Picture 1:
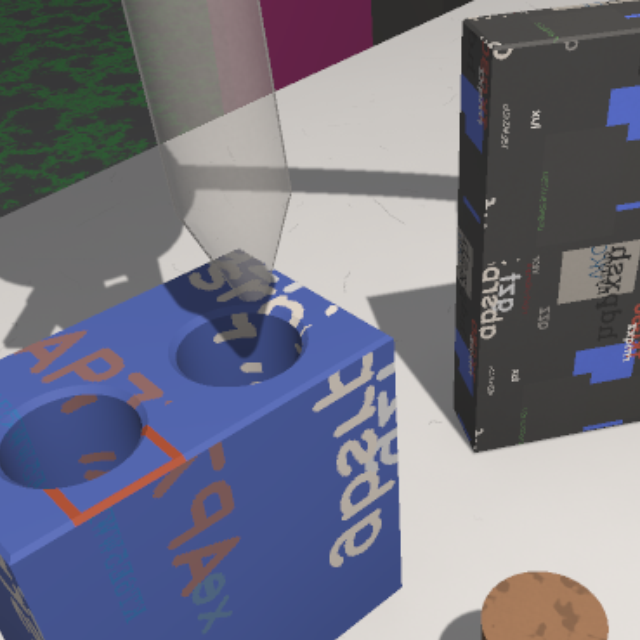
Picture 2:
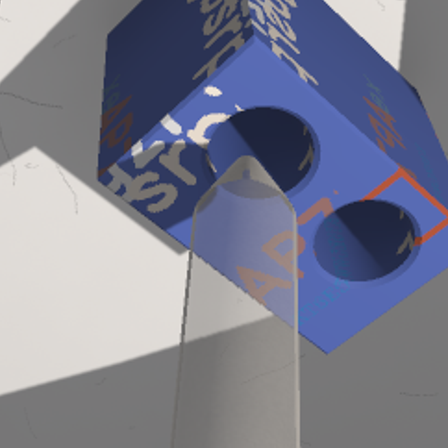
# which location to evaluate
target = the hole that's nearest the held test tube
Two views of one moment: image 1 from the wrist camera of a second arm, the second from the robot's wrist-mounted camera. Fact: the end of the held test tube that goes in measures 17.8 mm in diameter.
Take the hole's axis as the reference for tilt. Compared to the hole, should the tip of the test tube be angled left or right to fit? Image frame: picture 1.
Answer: Left.
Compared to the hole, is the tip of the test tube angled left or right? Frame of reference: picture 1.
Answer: Right.
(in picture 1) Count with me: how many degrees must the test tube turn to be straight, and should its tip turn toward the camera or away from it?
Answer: 7 degrees, away from the camera.
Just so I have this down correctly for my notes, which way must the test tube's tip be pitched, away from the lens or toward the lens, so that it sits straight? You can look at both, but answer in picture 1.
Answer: Away
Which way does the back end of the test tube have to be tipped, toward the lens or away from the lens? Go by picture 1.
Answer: Toward the lens
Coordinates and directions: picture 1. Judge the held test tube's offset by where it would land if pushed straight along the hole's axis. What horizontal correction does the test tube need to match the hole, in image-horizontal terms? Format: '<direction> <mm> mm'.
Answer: left 4 mm
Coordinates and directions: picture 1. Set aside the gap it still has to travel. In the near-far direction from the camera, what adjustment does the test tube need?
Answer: Move it nearer the camera.
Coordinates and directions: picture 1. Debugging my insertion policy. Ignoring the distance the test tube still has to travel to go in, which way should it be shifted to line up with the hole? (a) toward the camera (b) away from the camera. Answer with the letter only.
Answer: a
